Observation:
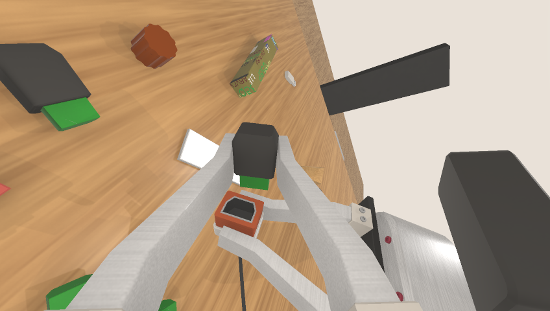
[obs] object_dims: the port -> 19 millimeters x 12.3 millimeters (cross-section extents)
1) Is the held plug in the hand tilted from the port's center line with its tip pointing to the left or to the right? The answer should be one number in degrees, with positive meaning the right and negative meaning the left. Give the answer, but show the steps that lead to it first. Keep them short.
Tip at (255, 182)
30 mm back along its center line: (256, 146)
If it were straight, that would be at (259, 150)
The difference has a component of 3.8 px to the left
At about 1.71 px/mm, that's 3.8 / 1.71 = 2.2 mm
Its rear end leans asin(2.2 / 30) = 4° that way, so its tip points to the right
So: +4
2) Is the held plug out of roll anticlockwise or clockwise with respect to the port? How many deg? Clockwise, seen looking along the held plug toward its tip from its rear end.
anticlockwise, 8 degrees
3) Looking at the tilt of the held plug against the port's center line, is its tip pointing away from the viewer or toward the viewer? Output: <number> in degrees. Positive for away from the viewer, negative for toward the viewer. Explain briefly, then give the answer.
Tip at (255, 182)
30 mm back along its center line: (256, 146)
If it were straight, that would be at (259, 150)
The difference has a component of 3.5 px away from the viewer
At about 1.13 px/mm, that's 3.5 / 1.13 = 3.1 mm
Its rear end leans asin(3.1 / 30) = 6° that way, so its tip points toward the viewer
So: -6
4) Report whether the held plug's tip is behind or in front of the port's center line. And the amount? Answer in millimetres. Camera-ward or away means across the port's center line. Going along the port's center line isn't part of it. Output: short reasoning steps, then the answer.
Tip at (255, 182), port at (240, 208)
Gap along the axis ≈ 8.3 mm
Pushed straight in, it lands at (254, 189)
Its miss has a component of 19.3 px away from the viewer
Scale that way ≈ 1.25 px/mm
Offset = 19.3 / 1.25 = 15.4 mm
So: behind, 15.4 mm
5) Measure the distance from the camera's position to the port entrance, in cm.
13.0 cm
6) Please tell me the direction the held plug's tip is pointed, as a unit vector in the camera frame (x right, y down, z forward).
[-0.07, 0.79, 0.60]
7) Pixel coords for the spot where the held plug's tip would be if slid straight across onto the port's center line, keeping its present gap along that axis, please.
(240, 201)
